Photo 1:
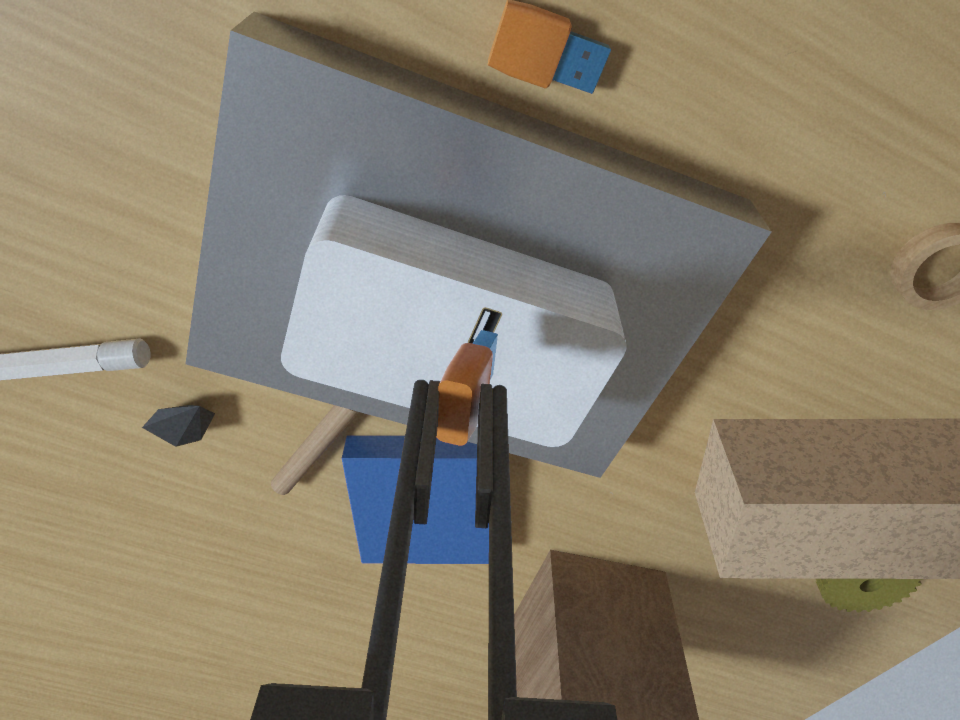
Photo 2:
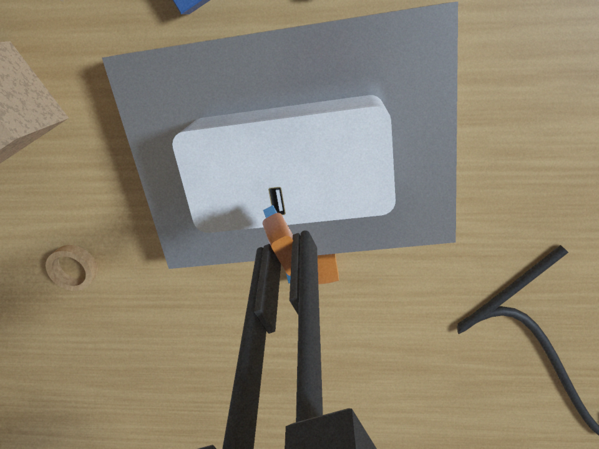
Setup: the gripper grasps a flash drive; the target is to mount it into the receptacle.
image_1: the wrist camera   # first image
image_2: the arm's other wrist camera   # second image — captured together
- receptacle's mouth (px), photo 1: (484, 328)
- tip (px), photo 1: (487, 352)
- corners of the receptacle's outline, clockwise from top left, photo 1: (484, 307), (501, 313), (485, 348), (468, 343)
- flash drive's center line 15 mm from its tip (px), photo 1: (470, 381)
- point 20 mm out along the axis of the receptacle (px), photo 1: (483, 376)
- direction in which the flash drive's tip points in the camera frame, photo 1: [0.26, -0.46, 0.85]
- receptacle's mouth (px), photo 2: (277, 201)
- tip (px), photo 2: (274, 219)
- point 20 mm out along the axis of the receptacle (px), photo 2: (271, 221)
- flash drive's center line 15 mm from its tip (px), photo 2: (281, 236)
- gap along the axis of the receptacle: 13.1 mm
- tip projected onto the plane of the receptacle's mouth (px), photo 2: (277, 206)
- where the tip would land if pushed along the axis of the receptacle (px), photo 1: (487, 322)
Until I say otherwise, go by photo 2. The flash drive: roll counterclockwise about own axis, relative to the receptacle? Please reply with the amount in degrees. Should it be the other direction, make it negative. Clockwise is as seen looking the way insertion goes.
16.1
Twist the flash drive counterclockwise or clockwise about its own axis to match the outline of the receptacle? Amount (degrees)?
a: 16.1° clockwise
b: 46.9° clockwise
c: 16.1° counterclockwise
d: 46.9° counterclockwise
a
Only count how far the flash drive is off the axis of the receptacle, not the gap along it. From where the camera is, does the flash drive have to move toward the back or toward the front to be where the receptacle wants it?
front
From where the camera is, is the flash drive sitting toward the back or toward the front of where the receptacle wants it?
back
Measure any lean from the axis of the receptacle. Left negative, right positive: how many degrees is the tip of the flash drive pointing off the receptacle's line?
-16.6°
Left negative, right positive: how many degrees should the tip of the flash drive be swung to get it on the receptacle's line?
16.6°
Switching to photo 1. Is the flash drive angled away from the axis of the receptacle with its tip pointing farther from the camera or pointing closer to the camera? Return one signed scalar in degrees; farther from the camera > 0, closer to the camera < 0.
9.4
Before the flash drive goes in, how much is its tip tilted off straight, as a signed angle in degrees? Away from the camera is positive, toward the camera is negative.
+9.4°
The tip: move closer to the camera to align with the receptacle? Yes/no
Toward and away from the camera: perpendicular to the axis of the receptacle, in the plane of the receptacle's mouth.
no
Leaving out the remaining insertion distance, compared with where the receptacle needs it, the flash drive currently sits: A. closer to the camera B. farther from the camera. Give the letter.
A
